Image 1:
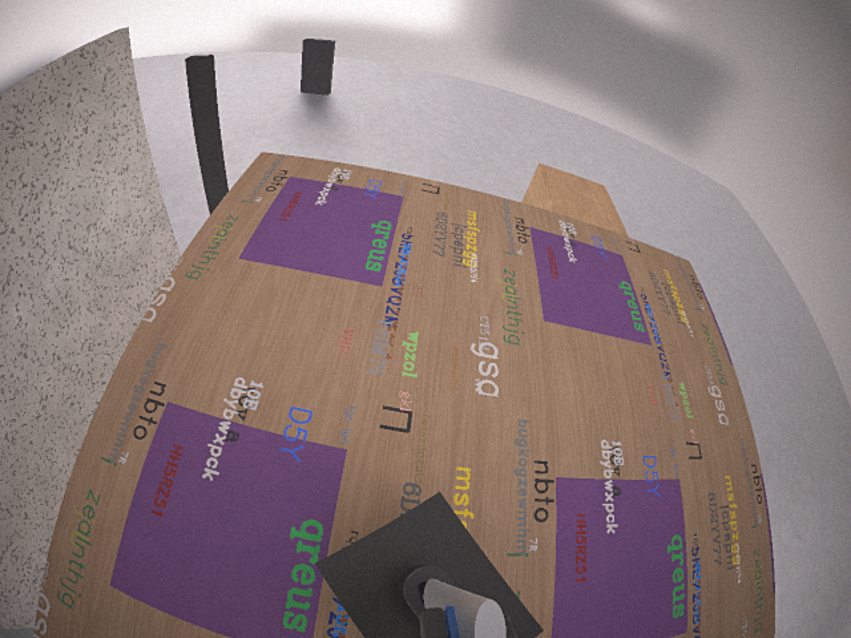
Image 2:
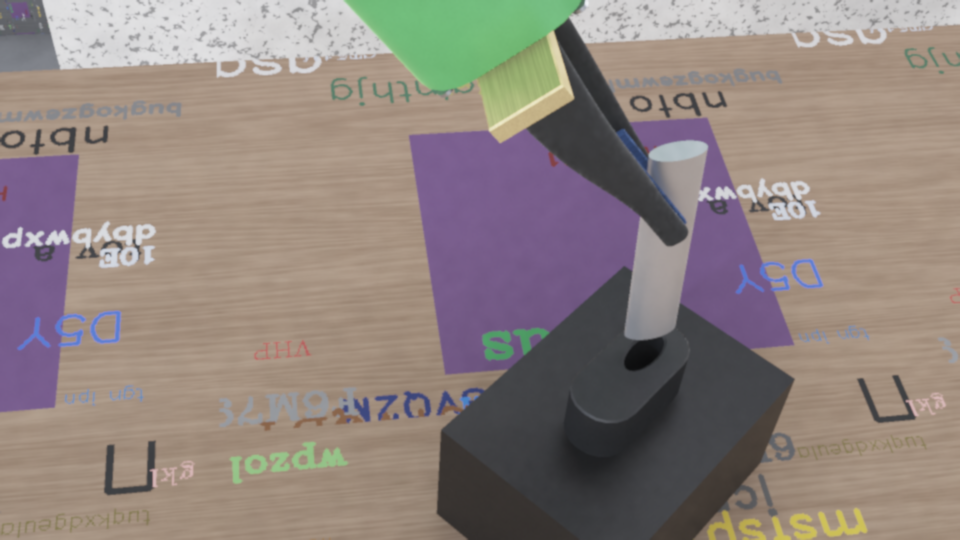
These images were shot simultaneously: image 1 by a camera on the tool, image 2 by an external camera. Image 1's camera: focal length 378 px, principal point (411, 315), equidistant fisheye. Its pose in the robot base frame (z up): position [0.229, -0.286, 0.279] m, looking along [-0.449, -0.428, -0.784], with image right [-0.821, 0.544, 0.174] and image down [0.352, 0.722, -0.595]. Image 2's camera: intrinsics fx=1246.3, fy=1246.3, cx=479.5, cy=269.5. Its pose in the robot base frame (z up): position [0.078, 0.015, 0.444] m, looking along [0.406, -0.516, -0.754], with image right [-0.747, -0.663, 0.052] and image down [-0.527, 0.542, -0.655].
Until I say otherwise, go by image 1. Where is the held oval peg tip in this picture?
(432, 597)
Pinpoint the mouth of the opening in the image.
(433, 598)
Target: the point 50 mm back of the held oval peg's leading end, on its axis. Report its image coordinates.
(458, 613)
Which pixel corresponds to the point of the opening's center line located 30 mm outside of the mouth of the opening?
(449, 604)
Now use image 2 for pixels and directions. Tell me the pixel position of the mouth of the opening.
(644, 351)
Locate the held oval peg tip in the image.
(649, 329)
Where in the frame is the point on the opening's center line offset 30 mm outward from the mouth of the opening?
(657, 298)
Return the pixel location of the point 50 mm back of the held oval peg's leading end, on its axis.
(665, 231)
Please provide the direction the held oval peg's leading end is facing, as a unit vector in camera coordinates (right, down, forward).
[0.00, 0.69, 0.73]
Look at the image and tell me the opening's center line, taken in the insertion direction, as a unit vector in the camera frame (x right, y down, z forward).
[-0.05, 0.65, 0.75]
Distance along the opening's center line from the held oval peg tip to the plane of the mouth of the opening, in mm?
9.5 mm
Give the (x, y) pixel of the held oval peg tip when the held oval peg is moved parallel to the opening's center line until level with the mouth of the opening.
(645, 345)
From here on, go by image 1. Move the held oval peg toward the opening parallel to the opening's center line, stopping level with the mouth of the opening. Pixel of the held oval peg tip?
(428, 596)
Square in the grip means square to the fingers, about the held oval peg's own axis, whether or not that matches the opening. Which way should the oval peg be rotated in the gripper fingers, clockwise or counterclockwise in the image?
Clockwise
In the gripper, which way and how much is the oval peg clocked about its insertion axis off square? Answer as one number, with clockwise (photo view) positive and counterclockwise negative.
-9°
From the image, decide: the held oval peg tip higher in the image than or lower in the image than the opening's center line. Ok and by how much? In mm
higher, 1.4 mm
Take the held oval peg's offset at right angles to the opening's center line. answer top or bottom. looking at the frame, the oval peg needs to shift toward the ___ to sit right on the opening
bottom
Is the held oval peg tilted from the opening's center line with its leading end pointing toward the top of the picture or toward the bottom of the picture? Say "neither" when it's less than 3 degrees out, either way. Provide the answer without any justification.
neither
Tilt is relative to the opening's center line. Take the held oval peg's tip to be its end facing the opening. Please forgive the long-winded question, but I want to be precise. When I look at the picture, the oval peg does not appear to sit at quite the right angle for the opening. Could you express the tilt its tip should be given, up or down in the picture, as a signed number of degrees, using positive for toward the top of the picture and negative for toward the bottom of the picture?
-2°
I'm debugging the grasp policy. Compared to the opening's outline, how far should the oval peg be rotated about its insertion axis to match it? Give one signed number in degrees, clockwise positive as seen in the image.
-32°
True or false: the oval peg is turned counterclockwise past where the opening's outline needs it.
False
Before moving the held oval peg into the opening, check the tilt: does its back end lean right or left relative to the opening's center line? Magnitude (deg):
left, 3 degrees
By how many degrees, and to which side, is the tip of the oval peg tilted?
3° to the right
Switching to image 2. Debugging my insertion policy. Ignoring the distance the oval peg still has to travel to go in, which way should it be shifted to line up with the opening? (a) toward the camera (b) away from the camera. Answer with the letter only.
a
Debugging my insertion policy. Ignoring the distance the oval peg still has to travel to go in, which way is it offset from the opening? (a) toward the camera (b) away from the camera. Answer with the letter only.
b
